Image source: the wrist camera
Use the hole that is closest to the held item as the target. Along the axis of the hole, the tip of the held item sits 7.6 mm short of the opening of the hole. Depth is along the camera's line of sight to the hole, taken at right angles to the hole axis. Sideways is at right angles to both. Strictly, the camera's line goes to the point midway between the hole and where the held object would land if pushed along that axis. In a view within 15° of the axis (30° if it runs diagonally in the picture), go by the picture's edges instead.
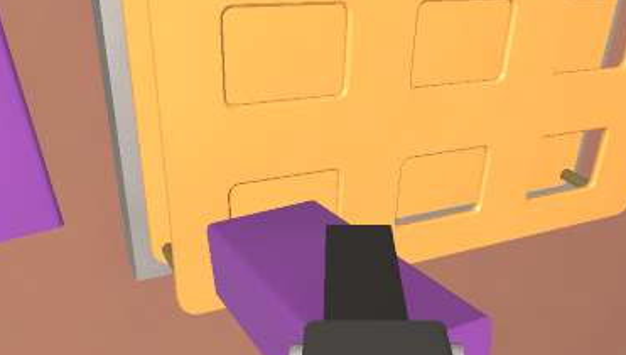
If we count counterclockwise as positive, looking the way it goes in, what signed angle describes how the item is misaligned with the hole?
3°

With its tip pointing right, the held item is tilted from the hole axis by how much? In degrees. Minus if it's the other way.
-4

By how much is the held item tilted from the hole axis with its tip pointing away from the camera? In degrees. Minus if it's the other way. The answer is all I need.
5

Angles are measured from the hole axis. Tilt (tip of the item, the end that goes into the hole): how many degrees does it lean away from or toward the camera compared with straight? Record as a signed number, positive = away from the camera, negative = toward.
5°

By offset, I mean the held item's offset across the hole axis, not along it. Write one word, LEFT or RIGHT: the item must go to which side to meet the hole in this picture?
RIGHT

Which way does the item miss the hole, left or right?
left
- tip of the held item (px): [267, 248]
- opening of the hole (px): [288, 216]
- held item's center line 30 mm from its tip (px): [313, 291]
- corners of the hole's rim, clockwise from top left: [231, 187], [341, 170], [337, 240], [234, 262]
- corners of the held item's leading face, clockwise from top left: [205, 224], [317, 198], [322, 269], [216, 298]
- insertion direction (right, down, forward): [-0.46, -0.47, 0.75]
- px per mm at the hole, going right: 3.4
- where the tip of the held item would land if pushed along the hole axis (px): [257, 236]
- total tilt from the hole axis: 6°
